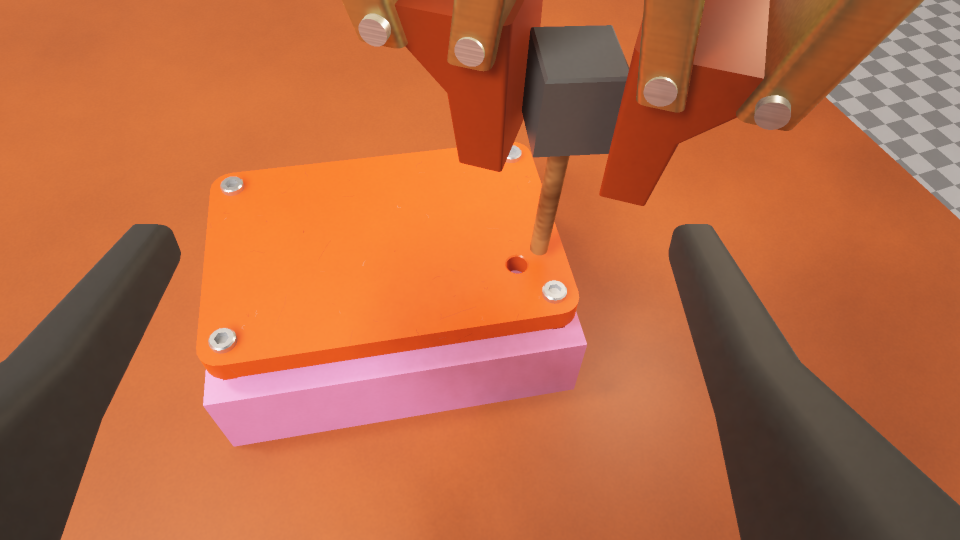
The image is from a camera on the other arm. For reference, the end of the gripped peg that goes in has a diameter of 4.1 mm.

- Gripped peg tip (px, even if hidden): (538, 249)
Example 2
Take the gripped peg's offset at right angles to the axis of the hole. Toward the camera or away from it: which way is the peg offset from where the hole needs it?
Away
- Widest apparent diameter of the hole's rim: 21 px
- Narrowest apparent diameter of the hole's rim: 17 px
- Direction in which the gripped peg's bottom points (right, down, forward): [-0.06, 0.58, 0.81]
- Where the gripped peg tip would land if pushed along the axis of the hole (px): (537, 257)
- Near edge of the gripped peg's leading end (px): (537, 254)
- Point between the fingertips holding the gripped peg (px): (564, 141)
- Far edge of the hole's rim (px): (518, 255)
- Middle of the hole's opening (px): (516, 264)
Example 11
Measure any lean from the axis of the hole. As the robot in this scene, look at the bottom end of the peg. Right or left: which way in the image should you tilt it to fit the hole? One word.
right
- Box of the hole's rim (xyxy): [506, 255, 527, 272]
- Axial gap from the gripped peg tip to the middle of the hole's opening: 3 mm
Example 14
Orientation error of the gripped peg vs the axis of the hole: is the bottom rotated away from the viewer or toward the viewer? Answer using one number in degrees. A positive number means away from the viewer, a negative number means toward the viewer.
2
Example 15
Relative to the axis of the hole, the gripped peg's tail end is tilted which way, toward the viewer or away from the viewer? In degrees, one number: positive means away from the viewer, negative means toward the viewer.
-2
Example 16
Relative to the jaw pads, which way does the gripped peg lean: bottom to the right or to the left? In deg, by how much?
Left, 3°
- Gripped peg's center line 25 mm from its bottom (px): (554, 173)
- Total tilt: 3°
